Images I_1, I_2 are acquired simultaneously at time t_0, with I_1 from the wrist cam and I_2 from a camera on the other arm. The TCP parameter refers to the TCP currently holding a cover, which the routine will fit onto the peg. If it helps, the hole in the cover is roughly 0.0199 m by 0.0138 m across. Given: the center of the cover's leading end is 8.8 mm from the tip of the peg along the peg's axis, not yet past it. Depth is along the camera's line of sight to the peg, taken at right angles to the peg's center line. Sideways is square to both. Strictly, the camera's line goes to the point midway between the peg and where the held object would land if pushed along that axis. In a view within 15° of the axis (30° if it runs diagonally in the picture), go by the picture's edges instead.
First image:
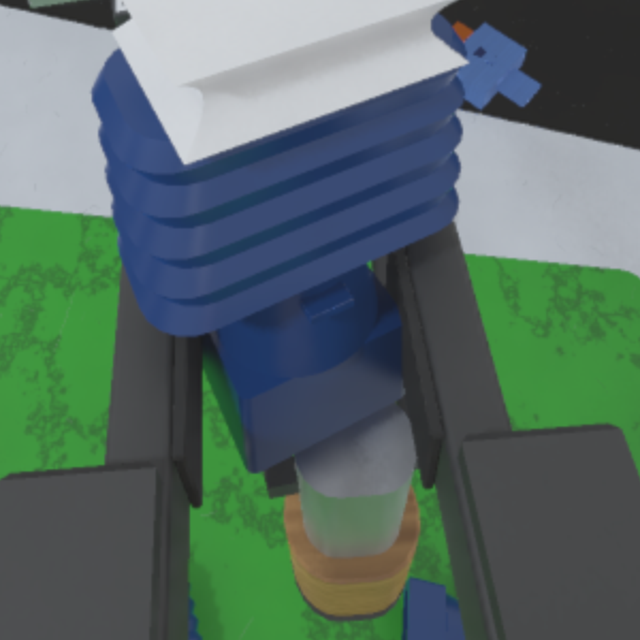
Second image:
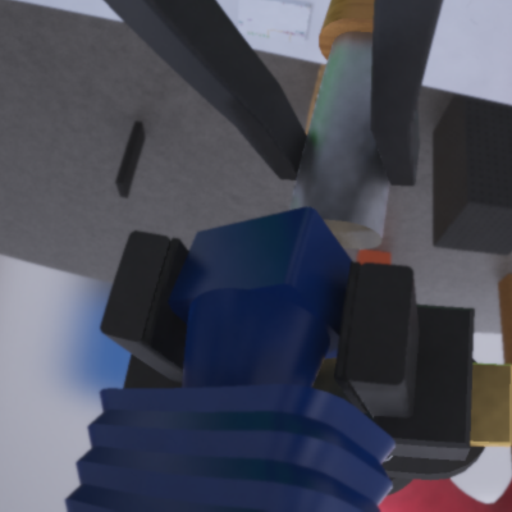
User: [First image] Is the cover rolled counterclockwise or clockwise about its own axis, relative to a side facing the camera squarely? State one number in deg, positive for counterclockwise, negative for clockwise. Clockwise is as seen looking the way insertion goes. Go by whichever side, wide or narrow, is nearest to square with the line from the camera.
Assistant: 24
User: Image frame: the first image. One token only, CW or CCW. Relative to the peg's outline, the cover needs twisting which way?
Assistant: CW
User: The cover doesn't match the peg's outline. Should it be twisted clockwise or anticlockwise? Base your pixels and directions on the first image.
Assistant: clockwise
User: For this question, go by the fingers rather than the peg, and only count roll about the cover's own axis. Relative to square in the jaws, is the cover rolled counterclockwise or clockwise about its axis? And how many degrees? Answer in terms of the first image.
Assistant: 23 degrees counterclockwise
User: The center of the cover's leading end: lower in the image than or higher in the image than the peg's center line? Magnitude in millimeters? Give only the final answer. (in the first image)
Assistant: 7.0 mm higher
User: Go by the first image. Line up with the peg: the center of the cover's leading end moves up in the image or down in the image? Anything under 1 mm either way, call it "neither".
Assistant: Down
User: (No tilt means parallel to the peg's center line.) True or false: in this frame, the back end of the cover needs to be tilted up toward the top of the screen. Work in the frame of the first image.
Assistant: False
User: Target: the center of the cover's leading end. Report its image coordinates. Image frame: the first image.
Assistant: (299, 376)
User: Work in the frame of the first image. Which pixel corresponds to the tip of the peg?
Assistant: (354, 444)
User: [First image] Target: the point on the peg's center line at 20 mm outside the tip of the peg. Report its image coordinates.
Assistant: (356, 403)
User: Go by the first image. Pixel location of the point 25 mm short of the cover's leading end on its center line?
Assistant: (292, 259)
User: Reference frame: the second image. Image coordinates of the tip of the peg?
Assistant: (333, 234)
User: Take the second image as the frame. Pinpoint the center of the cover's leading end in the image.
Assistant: (279, 256)
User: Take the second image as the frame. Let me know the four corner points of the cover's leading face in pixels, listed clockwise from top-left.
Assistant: (193, 231), (312, 203), (368, 279), (253, 298)
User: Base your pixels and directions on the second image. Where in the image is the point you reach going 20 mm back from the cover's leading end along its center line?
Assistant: (252, 351)
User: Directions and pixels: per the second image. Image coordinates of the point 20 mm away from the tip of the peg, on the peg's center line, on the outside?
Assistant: (318, 332)
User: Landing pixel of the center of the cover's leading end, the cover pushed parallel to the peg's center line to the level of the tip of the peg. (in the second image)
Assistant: (288, 213)
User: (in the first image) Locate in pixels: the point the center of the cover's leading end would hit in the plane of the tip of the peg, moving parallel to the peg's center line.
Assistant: (301, 394)
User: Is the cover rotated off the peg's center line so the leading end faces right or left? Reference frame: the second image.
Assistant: Right
